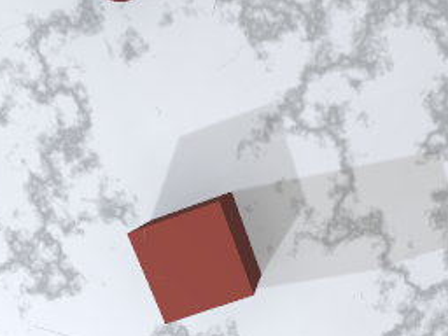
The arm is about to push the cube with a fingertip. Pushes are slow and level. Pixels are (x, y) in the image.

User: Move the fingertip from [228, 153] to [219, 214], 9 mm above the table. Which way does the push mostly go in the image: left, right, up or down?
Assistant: down

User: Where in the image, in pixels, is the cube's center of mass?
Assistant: [199, 255]

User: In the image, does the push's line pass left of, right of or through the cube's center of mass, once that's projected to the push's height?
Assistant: Right of it

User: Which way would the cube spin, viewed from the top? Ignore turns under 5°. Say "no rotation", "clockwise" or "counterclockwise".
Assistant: clockwise
